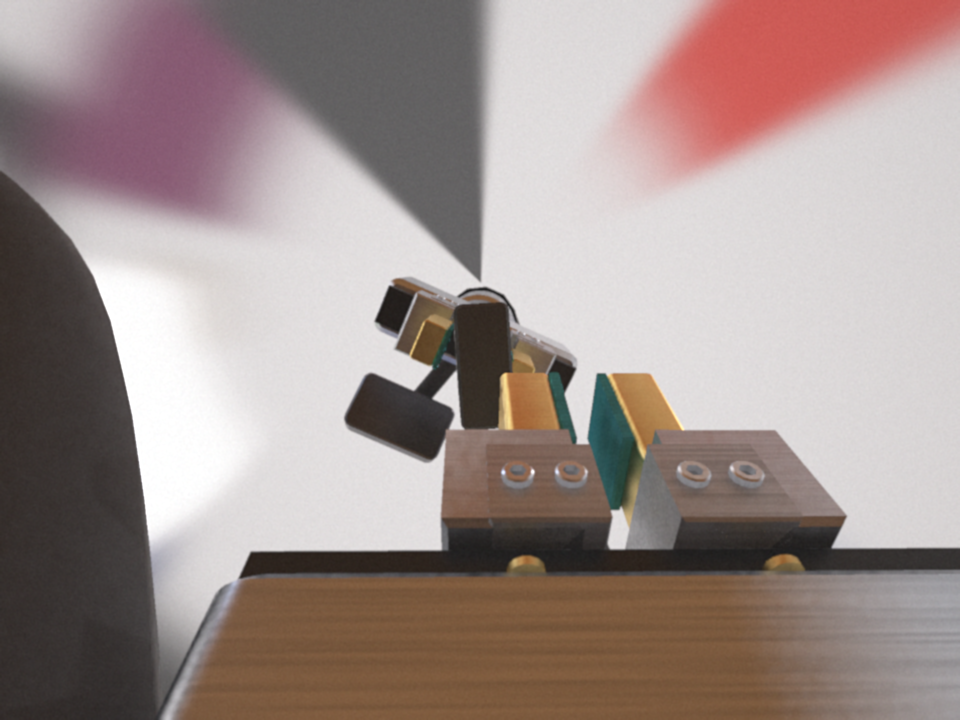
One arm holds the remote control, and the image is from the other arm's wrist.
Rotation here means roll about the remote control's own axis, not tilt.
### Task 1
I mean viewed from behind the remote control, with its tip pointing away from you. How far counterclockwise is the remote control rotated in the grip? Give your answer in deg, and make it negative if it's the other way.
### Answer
-27

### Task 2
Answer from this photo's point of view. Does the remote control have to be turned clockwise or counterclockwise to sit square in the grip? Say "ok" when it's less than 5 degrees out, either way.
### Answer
Clockwise

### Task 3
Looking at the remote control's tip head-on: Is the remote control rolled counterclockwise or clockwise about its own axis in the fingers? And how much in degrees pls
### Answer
Counterclockwise, 27 degrees

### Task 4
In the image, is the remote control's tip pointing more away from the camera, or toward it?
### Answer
Toward

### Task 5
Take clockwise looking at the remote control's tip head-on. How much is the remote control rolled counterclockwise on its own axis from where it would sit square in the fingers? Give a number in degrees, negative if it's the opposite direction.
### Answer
+27
